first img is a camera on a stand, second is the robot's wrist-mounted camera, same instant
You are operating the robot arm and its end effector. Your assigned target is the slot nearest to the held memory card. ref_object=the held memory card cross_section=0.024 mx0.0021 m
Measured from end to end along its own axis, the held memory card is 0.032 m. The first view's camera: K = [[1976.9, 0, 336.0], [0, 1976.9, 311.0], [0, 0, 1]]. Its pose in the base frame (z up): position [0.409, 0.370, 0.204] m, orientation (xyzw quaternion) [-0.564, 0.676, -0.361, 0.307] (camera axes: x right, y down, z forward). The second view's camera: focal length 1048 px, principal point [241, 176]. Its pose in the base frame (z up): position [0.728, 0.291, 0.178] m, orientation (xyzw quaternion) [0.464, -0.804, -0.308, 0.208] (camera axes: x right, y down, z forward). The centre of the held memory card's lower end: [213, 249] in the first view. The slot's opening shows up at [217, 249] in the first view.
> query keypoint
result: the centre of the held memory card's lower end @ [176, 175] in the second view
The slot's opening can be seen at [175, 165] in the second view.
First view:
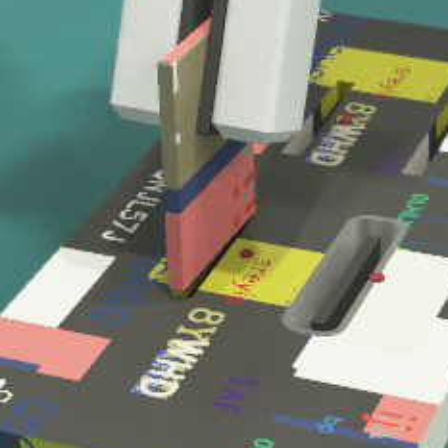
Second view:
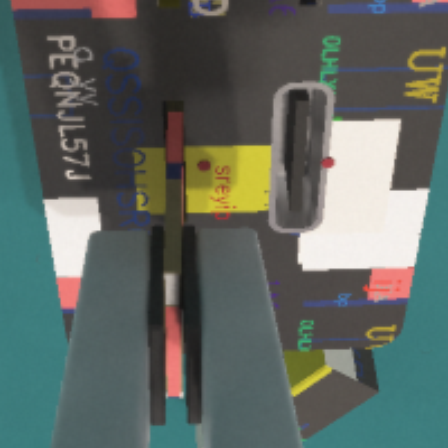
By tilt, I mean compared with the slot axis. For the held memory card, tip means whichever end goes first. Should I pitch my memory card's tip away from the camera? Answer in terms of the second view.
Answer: No.

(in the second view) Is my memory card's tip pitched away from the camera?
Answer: Yes.

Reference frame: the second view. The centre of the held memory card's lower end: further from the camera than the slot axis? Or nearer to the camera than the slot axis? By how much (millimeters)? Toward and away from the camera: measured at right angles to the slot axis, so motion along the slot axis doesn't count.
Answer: further, 1.3 mm

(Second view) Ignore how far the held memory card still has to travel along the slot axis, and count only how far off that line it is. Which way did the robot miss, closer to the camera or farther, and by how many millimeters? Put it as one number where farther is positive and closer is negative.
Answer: +1.3 mm

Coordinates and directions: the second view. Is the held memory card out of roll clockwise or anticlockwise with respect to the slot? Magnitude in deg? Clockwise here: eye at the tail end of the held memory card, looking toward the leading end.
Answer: clockwise, 1 deg
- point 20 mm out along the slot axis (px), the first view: [211, 118]
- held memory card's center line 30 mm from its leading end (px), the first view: [205, 42]
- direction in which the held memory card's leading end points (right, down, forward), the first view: [0.00, 0.86, 0.51]
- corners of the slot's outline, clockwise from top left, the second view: [162, 101], [183, 100], [187, 223], [168, 223]
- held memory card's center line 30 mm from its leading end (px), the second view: [173, 327]
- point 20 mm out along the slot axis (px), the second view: [175, 265]
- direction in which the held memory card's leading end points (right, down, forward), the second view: [-0.04, -0.65, 0.76]
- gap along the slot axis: 0.7 mm
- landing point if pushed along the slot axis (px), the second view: [176, 171]
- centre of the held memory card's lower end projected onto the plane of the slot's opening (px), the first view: [213, 254]
